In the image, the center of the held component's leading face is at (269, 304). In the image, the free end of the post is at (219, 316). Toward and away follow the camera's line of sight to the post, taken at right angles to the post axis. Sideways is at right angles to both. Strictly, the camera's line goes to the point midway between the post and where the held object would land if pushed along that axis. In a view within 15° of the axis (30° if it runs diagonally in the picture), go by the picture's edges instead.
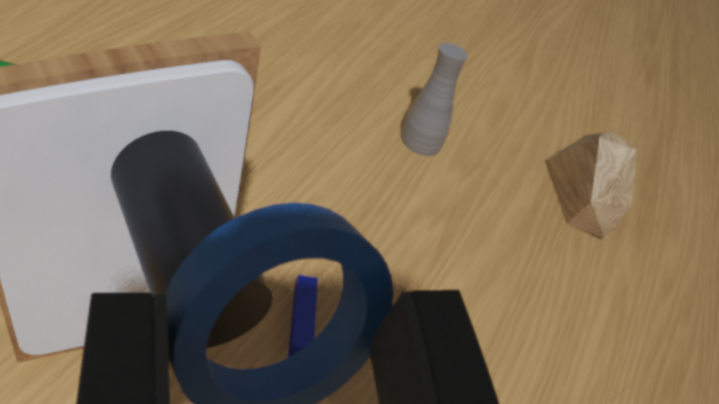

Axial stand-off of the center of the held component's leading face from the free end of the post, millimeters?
16.6 mm

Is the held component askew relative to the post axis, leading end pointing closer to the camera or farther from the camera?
farther

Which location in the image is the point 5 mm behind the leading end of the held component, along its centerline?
(282, 323)

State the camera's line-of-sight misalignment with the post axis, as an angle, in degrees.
60°

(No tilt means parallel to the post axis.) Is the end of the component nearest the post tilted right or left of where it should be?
left

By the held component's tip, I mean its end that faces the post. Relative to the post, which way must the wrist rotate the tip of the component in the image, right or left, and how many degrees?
Right, 6 degrees

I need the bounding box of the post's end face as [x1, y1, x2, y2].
[164, 280, 272, 349]

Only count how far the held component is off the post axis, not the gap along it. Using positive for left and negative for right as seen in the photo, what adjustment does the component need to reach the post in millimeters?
+9.1 mm

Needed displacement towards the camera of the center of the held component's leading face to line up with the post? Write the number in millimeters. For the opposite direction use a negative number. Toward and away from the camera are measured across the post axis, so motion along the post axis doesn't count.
-25.6

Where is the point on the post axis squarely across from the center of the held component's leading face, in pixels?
(246, 385)

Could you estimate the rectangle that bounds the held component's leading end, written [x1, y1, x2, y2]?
[159, 201, 368, 390]

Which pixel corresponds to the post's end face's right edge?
(271, 293)

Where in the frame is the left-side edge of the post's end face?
(166, 339)

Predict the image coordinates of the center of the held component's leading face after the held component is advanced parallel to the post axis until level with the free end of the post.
(233, 228)
